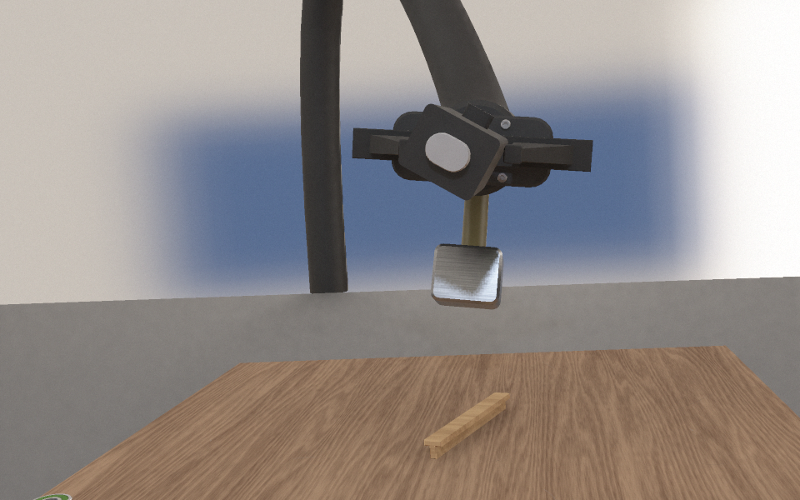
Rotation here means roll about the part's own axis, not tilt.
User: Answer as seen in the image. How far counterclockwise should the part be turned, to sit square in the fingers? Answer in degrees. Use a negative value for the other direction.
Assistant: +25.3
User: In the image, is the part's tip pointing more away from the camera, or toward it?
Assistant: toward
